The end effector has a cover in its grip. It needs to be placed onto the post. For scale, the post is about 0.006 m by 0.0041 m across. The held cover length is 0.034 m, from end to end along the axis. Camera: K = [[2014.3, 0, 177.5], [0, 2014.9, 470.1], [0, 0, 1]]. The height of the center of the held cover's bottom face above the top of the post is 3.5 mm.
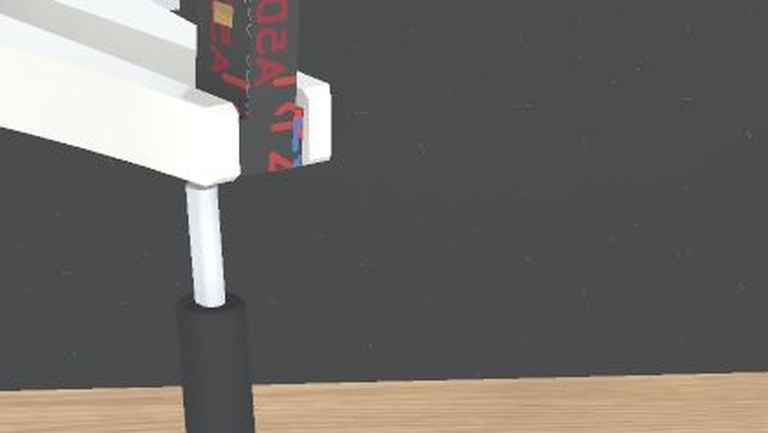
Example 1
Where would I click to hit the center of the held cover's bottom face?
(243, 160)
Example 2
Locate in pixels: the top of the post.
(201, 185)
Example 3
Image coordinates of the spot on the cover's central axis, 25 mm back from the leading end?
(247, 9)
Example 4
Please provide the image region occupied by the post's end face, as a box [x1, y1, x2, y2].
[185, 180, 216, 190]
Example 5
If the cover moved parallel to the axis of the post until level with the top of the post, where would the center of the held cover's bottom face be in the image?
(245, 181)
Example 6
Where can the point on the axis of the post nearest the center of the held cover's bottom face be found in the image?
(199, 164)
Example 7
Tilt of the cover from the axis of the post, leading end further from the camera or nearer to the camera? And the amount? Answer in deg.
further, 1 degree
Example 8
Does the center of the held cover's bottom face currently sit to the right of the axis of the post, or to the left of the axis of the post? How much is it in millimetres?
right, 7.3 mm
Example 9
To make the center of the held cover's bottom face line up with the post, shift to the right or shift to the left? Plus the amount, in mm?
left, 7.3 mm
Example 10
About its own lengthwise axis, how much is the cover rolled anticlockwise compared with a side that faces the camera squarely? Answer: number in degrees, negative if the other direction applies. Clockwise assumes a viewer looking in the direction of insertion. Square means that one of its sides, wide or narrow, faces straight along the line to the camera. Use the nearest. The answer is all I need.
+34
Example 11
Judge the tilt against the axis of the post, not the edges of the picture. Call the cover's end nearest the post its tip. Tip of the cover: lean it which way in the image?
Right
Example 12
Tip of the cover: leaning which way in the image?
Left
